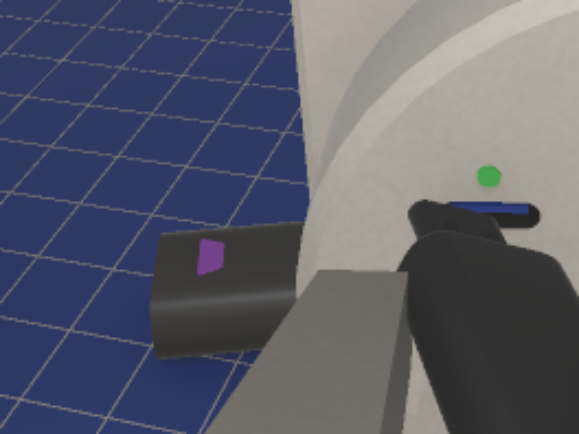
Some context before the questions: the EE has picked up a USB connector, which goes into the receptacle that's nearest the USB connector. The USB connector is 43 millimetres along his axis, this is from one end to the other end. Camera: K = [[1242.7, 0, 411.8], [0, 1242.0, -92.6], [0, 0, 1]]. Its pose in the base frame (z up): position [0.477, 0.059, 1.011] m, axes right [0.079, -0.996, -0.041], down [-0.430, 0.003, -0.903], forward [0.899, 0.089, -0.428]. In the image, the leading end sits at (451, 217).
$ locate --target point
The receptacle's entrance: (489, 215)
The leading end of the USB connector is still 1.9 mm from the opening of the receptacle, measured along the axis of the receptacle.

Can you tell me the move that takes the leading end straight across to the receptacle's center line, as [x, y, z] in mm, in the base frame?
[0.0, -3.1, -1.2]
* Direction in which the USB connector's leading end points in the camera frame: [-0.27, -0.41, 0.87]
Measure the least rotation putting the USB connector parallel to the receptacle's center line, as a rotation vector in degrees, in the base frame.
[0, 1, -20]
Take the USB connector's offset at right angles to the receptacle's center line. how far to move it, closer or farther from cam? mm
farther, 1 mm
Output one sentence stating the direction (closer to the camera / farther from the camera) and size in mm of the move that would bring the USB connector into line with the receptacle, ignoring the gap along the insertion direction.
Move it 1 mm farther from the camera.
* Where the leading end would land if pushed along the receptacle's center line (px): (452, 203)
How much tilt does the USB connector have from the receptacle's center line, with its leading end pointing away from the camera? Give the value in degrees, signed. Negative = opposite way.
+1
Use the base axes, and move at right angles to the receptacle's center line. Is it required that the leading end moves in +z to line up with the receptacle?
No
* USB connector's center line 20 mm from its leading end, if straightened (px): (436, 407)
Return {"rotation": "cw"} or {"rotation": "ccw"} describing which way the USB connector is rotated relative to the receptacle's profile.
{"rotation": "cw"}
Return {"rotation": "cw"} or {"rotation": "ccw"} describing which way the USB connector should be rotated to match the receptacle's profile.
{"rotation": "ccw"}
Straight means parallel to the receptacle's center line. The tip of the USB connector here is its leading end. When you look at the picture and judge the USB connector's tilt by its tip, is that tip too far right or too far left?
The tip is too far left.
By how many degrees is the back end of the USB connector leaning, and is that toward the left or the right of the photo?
20°, toward the right.
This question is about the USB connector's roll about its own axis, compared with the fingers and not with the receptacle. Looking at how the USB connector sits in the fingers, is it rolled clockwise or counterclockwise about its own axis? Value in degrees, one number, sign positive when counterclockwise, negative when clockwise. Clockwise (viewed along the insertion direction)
-29
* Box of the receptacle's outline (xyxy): [439, 201, 540, 229]
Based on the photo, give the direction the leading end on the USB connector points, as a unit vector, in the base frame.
[0.94, 0.34, 0.01]
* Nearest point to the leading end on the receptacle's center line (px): (489, 229)
